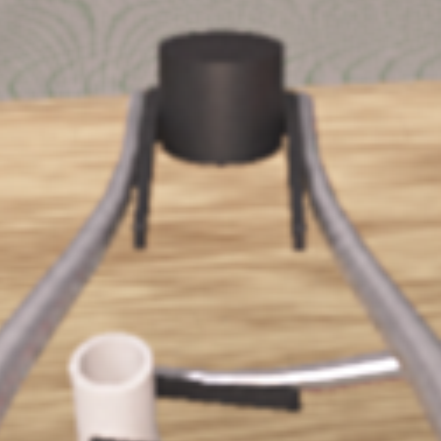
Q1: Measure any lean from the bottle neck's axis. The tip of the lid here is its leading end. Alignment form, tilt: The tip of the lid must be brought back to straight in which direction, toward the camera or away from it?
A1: The tip must be brought back 12.4° away from the camera.
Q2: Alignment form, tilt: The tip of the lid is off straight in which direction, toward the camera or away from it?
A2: The tip is off straight by 12.4° toward the camera.
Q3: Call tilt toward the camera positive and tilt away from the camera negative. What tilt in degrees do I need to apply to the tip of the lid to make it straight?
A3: -12.4°
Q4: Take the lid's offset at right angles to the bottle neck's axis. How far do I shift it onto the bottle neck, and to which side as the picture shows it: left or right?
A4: 21 mm to the left
